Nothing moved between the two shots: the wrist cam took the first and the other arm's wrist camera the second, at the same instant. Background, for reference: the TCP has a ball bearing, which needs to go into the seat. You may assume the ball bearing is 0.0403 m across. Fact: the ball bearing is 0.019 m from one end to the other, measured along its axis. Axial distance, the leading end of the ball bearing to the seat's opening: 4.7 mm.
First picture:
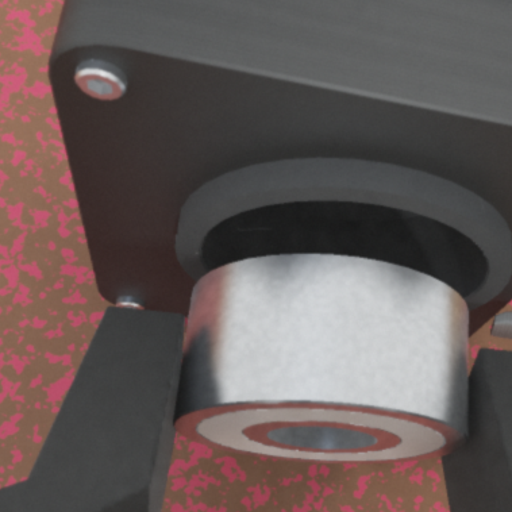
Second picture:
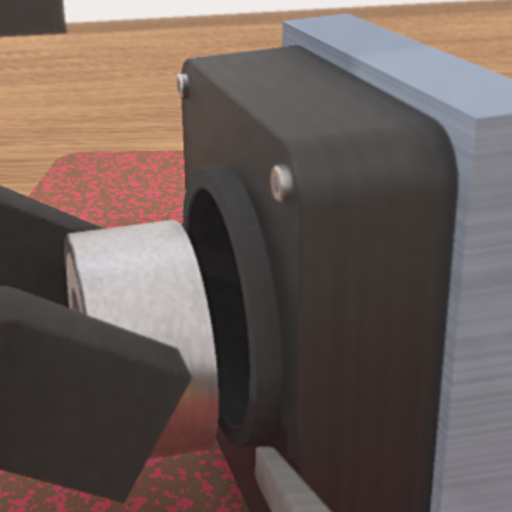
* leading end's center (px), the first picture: (331, 312)
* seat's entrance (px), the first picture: (345, 270)
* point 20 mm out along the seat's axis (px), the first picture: (336, 406)
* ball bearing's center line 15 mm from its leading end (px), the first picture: (324, 411)
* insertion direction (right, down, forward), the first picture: [0.03, -0.92, 0.38]
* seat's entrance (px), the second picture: (214, 307)
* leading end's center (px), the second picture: (187, 334)
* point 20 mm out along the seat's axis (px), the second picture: (99, 323)
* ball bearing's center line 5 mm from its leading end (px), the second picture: (159, 338)
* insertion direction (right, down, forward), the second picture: [0.99, -0.14, 0.07]
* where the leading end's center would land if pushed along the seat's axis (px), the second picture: (214, 330)
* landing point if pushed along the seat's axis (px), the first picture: (334, 282)
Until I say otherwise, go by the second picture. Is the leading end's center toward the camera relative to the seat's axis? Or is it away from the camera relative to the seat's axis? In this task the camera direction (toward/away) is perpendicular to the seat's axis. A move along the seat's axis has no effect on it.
away
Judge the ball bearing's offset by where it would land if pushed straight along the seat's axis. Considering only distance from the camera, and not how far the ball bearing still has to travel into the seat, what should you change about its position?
Move it closer to the camera
